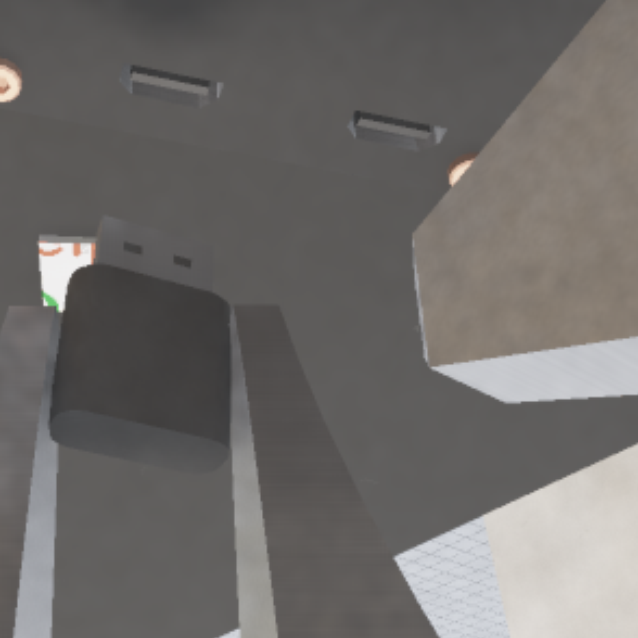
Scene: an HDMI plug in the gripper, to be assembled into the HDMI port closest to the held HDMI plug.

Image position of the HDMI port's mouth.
(169, 87)
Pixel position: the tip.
(153, 241)
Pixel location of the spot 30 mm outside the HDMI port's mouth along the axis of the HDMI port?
(168, 243)
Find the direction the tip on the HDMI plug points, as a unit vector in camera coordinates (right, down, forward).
[0.06, -0.80, 0.60]
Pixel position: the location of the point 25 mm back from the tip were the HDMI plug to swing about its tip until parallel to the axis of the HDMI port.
(149, 414)
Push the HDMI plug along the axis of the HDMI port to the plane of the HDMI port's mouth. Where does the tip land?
(156, 90)
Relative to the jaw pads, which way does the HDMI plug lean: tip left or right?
right
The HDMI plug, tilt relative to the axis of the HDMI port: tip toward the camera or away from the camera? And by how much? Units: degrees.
away, 1°
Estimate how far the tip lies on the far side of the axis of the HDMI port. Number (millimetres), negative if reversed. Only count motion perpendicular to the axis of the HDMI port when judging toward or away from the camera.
+0.5
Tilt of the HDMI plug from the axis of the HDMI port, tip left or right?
right
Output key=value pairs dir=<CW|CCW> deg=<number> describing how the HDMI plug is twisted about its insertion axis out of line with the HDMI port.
dir=CW deg=6
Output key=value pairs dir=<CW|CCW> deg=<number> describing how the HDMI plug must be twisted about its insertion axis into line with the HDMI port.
dir=CCW deg=6
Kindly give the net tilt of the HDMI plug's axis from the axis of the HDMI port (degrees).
2°
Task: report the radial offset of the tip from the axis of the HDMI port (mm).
1.9 mm
